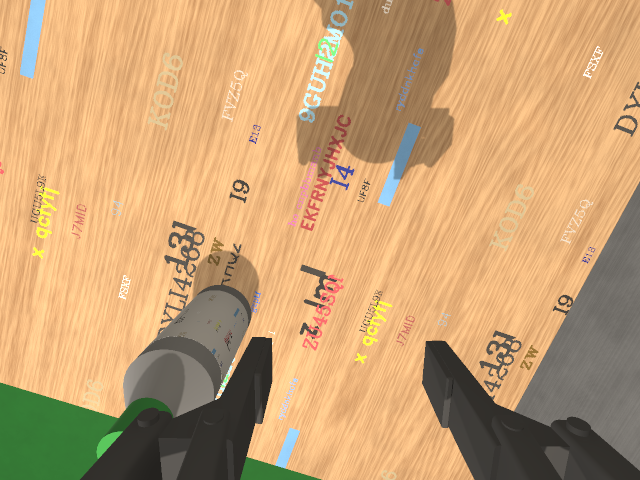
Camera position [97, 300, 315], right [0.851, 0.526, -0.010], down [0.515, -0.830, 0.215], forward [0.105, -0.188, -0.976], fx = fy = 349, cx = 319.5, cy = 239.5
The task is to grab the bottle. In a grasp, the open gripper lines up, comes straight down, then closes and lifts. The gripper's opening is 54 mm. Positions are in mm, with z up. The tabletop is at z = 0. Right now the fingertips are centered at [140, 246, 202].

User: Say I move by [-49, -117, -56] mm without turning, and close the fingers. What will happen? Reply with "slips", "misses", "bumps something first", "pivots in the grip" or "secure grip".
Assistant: secure grip
